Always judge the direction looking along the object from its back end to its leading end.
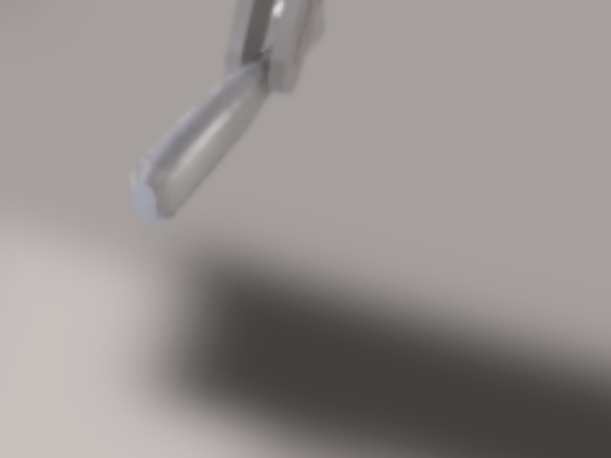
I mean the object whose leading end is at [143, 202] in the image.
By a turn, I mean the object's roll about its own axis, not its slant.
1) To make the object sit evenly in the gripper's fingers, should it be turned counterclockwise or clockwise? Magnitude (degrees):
Counterclockwise, 7°
